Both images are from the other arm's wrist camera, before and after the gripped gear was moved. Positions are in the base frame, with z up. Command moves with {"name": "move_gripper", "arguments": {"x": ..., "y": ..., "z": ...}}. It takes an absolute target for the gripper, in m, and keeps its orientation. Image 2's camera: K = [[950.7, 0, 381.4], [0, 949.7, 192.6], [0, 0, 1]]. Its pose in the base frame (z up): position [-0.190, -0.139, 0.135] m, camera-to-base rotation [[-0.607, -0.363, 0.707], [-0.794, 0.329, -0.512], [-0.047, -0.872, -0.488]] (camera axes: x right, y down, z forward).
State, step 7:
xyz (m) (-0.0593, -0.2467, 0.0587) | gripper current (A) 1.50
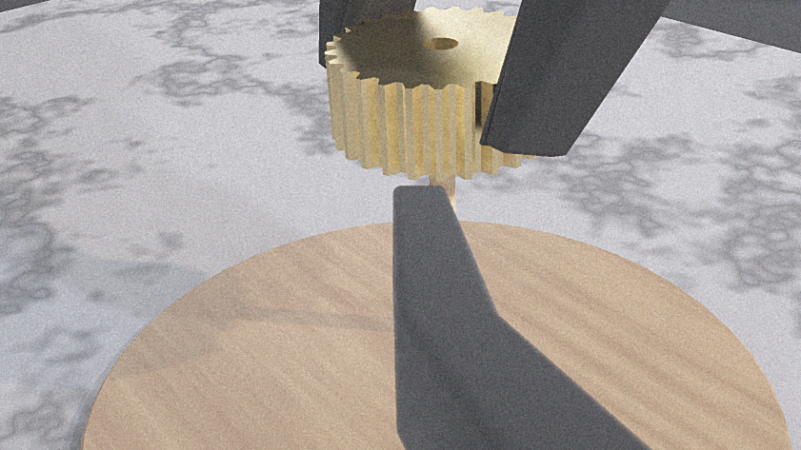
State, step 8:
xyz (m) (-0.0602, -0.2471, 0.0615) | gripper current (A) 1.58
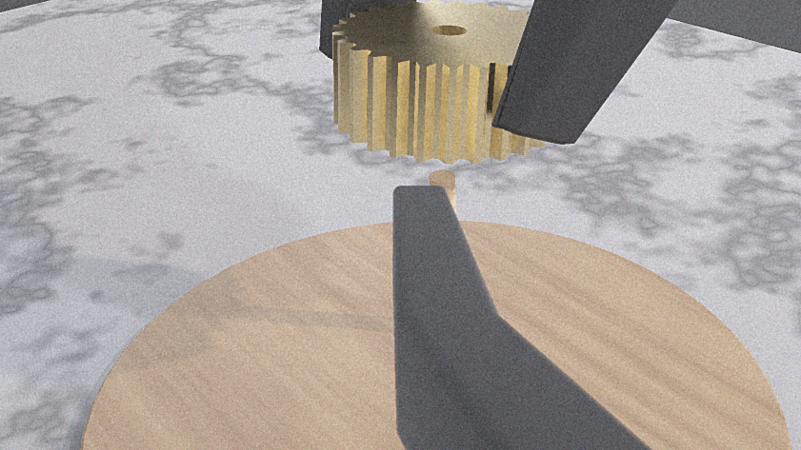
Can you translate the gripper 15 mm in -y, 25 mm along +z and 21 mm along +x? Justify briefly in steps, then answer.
Now at (-0.0602, -0.2471, 0.0615)
Move by (0.0210, -0.0150, 0.0250)
x: -0.0602 + 0.0210 = -0.0392
y: -0.2471 - 0.0150 = -0.2621
z: 0.0615 + 0.0250 = 0.0865
Answer: {"name": "move_gripper", "arguments": {"x": -0.0392, "y": -0.2621, "z": 0.0865}}

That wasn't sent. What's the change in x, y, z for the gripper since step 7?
(-0.0009, -0.0004, 0.0028)

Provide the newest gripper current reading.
1.58 A
